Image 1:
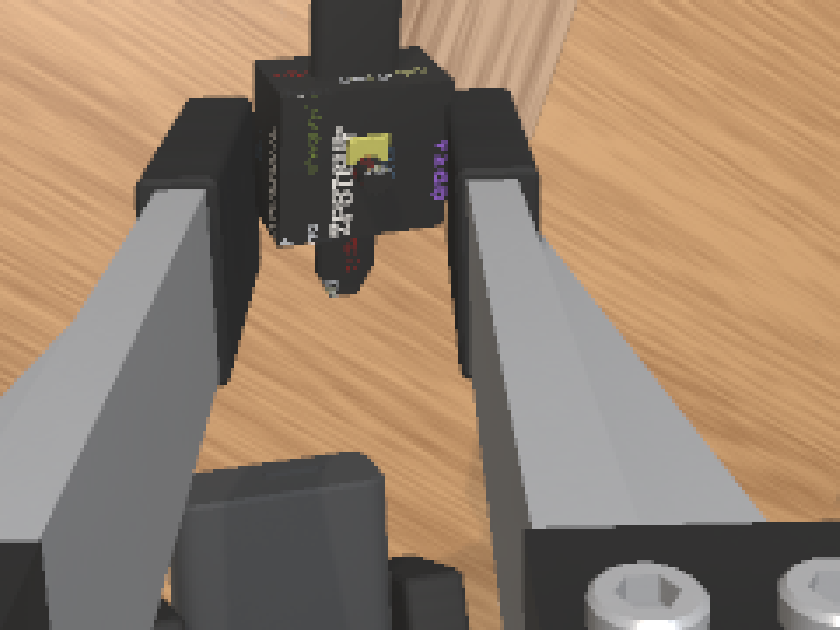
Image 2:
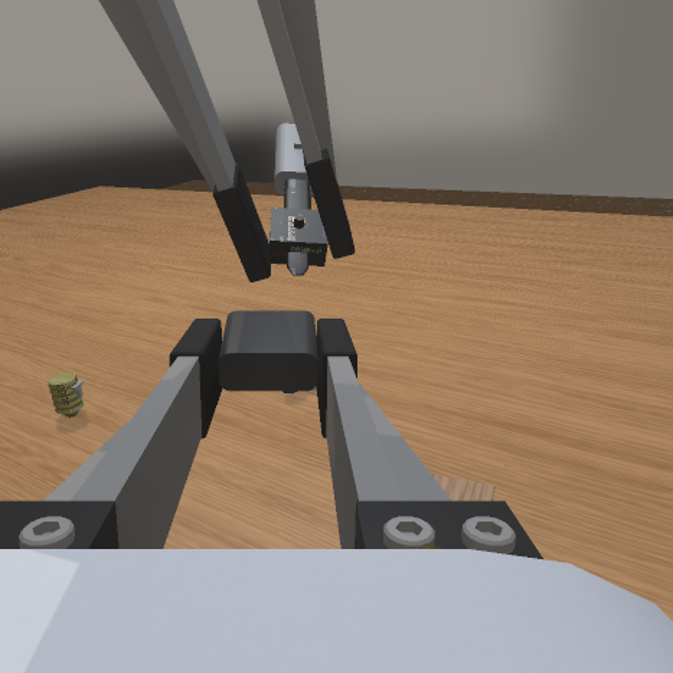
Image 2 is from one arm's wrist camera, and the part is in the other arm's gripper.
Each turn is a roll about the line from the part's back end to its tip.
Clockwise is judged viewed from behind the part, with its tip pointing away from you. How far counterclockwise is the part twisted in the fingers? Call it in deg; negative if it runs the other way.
21
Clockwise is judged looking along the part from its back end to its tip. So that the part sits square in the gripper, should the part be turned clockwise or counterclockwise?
clockwise
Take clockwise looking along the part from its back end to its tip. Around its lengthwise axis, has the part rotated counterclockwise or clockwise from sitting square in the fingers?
counterclockwise
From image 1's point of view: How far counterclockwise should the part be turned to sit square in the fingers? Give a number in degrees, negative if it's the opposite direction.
-21
